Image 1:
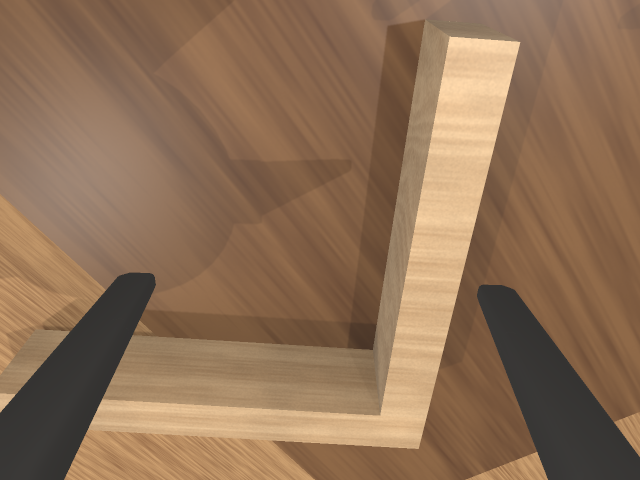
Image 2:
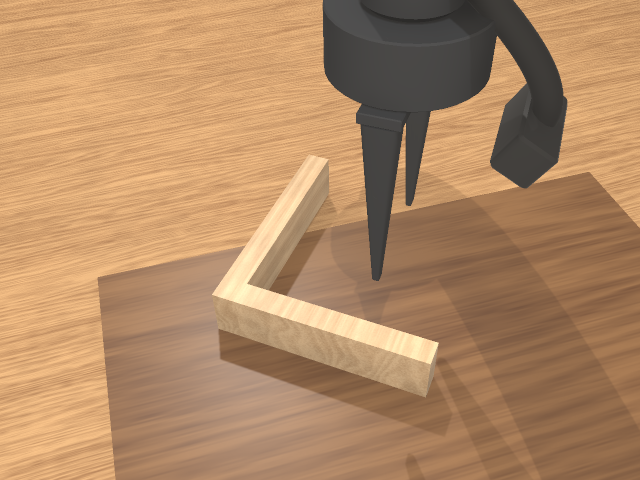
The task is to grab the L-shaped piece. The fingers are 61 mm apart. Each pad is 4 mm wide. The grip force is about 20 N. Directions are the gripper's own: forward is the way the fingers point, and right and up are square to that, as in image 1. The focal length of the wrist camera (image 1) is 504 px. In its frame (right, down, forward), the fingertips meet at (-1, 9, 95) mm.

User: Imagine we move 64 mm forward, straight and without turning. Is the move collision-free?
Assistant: No.
